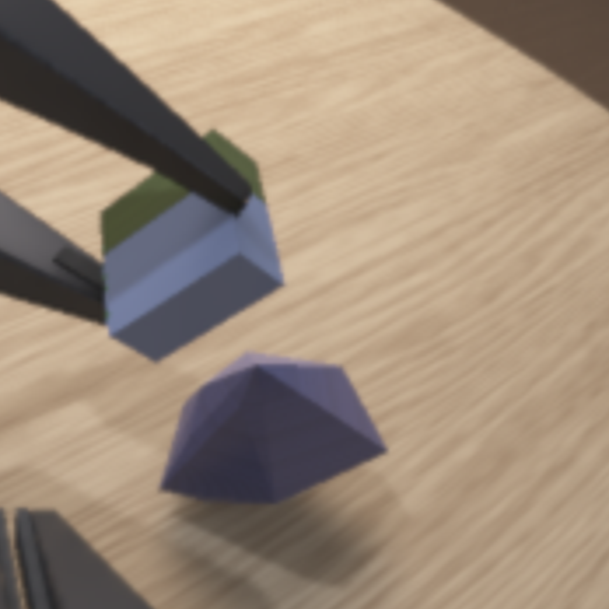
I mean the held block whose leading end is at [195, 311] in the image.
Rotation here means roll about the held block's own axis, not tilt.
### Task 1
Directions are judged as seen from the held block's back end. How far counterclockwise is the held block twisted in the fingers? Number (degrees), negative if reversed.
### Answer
30

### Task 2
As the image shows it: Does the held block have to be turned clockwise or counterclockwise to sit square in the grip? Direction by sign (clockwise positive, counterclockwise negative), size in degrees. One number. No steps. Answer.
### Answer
-30

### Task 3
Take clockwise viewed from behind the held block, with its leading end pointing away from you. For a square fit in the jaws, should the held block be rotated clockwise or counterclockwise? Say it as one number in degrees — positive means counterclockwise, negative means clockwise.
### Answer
-30

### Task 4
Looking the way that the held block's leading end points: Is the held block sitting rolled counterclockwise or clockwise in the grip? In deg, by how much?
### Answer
counterclockwise, 30°
